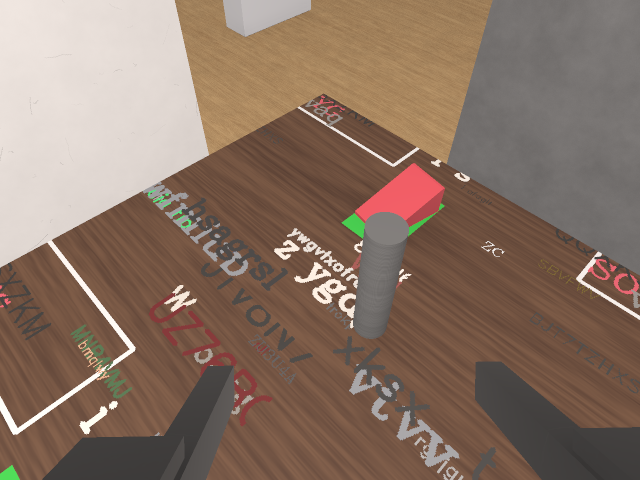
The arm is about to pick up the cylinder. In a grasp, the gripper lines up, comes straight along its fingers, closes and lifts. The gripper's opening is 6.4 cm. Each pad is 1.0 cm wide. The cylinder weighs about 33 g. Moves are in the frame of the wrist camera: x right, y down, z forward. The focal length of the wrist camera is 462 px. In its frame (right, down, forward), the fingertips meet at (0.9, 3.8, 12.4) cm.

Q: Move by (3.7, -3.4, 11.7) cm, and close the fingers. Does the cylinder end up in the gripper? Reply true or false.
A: true

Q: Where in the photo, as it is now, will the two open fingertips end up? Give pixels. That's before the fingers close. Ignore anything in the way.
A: (347, 248) and (469, 246)

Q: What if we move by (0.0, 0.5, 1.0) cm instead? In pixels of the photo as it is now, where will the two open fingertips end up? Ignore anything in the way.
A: (241, 389) and (461, 386)

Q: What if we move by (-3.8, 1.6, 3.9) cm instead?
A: (148, 395) and (330, 392)

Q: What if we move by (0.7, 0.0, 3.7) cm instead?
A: (274, 349) and (458, 347)

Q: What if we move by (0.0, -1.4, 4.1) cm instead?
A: (256, 308) and (435, 306)
